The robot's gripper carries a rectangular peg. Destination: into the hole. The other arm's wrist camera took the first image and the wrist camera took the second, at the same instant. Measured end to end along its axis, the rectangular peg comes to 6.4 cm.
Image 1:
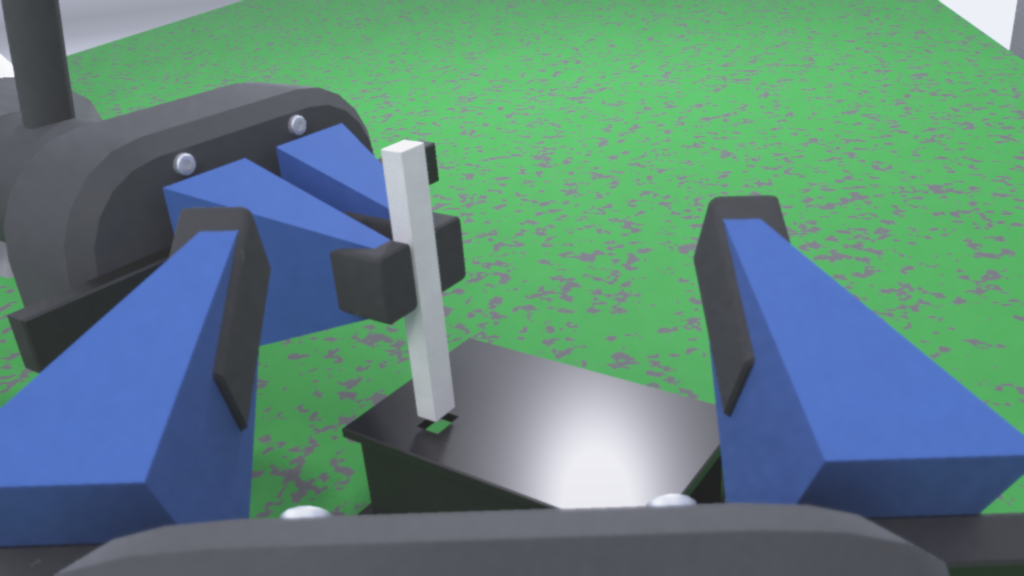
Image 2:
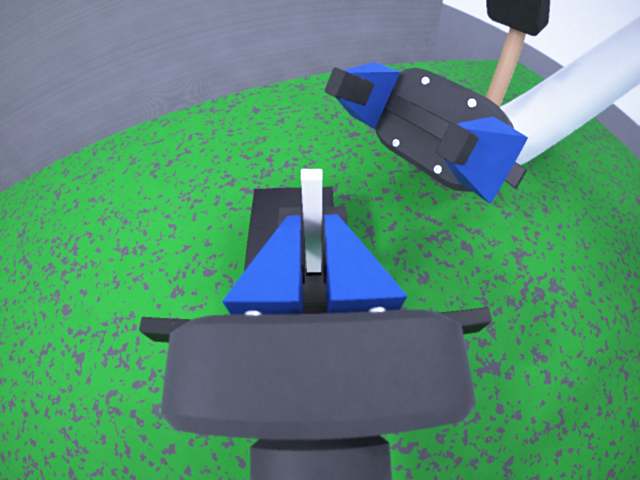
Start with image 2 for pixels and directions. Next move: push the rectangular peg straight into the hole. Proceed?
Yes. It's lined up and straight, so slide it straight in.
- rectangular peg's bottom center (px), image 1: (436, 411)
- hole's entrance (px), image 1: (438, 421)
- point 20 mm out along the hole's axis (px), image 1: (428, 347)
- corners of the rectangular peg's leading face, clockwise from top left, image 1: (417, 415), (437, 401), (454, 406), (435, 421)
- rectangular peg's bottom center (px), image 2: (313, 267)
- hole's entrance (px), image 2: (313, 270)
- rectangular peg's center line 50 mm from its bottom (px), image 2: (312, 201)
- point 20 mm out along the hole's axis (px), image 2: (313, 249)
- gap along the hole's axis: 2.9 mm
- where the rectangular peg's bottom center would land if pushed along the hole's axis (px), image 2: (314, 270)
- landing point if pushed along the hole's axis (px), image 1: (437, 421)
